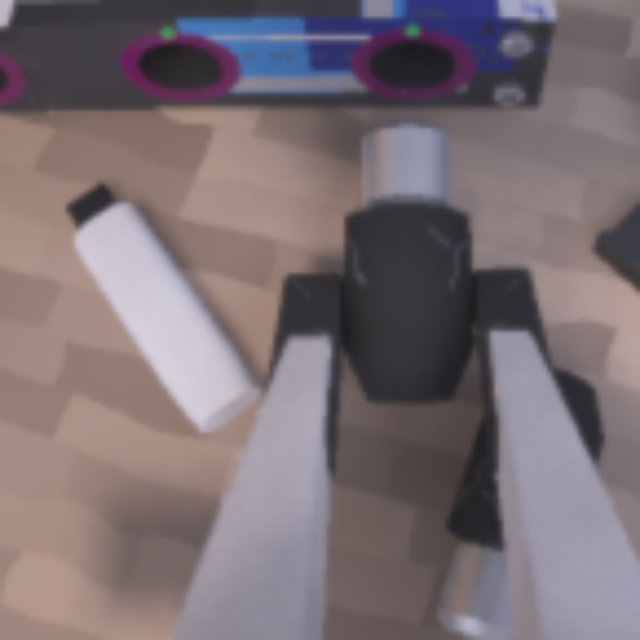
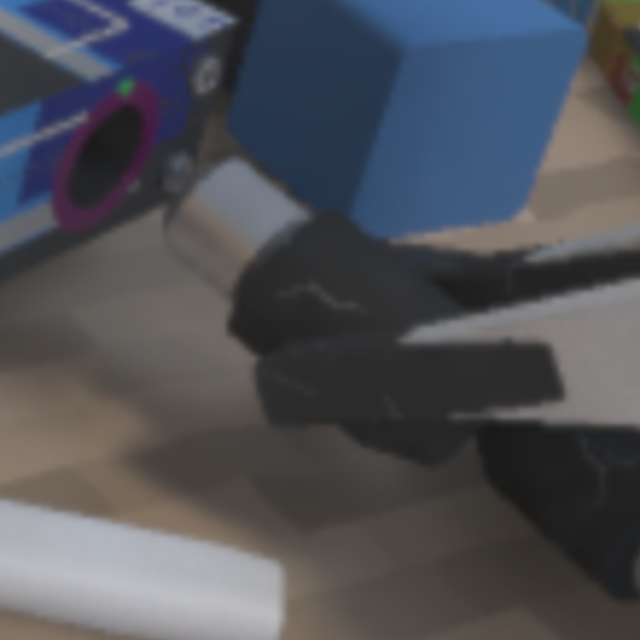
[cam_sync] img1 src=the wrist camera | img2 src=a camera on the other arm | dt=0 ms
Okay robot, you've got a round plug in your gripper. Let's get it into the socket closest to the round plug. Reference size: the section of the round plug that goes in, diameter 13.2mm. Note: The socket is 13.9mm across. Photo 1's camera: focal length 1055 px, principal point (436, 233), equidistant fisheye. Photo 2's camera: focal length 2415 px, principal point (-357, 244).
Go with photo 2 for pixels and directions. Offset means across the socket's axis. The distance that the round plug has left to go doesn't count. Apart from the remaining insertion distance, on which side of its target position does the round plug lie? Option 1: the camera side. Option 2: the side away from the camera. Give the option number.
1
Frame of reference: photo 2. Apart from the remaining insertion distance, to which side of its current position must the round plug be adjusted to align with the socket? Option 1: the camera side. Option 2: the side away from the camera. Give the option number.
2
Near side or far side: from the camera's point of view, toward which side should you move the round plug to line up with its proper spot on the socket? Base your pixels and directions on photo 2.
Far side
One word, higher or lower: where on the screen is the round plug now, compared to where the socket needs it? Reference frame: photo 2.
higher
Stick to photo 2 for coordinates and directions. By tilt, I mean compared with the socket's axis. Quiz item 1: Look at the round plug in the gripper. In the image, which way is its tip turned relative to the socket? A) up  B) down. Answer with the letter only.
A
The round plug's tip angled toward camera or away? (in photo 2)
toward
